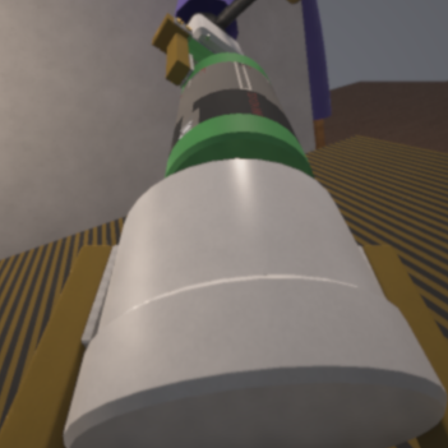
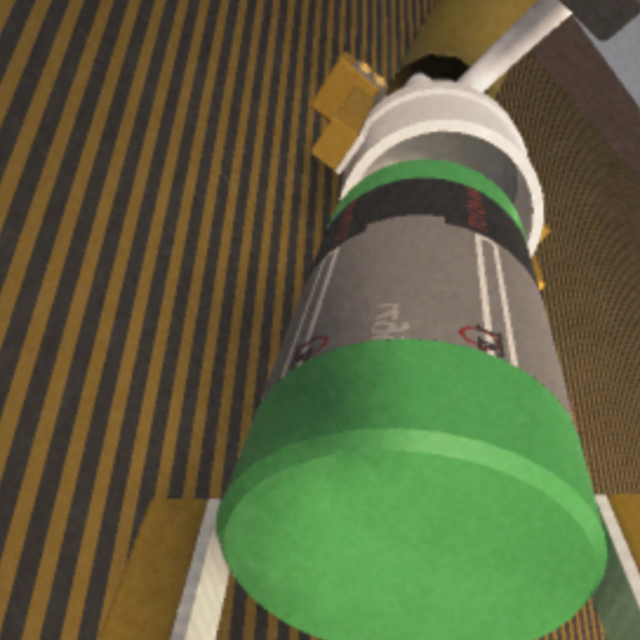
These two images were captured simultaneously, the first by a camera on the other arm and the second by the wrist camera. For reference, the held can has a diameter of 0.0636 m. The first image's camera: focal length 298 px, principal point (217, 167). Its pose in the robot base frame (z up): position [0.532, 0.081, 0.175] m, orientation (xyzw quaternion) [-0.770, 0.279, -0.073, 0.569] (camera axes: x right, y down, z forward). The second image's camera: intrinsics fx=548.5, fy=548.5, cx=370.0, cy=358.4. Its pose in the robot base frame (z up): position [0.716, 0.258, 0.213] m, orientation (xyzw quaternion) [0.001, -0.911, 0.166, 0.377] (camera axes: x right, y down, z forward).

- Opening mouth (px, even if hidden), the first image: (232, 245)
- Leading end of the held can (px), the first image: (239, 201)
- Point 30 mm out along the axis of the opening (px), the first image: (224, 187)
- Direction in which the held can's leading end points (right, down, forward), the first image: [0.02, 0.58, -0.81]
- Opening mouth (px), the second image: (438, 227)
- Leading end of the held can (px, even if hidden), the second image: (422, 257)
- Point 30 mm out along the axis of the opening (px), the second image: (443, 268)
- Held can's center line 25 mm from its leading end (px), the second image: (420, 298)
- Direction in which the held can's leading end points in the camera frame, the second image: [0.10, -0.62, 0.78]
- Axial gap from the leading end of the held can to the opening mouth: 24.3 mm
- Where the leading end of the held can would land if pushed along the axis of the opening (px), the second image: (421, 225)
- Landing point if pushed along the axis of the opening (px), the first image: (247, 250)
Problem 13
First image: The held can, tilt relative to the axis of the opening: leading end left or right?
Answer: Left
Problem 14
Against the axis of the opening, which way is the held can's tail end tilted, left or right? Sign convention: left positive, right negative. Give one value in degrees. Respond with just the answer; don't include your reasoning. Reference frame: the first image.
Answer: -2
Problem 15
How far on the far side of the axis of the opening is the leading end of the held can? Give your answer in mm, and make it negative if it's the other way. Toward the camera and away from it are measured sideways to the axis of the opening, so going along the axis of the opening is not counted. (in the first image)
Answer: 3.9
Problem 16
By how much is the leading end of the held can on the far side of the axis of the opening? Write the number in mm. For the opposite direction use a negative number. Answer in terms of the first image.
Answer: 3.9
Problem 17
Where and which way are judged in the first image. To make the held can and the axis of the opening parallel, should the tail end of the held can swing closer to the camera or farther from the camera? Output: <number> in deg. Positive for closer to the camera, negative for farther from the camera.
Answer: 2
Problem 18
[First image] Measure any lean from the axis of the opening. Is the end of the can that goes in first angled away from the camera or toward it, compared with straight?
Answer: toward
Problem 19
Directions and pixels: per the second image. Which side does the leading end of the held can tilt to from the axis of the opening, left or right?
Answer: Right
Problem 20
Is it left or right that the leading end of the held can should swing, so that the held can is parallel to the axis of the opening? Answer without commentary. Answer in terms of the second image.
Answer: Left
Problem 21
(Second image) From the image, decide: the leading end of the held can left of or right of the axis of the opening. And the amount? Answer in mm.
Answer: 6.2 mm left
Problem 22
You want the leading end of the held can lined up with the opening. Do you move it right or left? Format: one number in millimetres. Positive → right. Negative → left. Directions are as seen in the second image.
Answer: 6.2
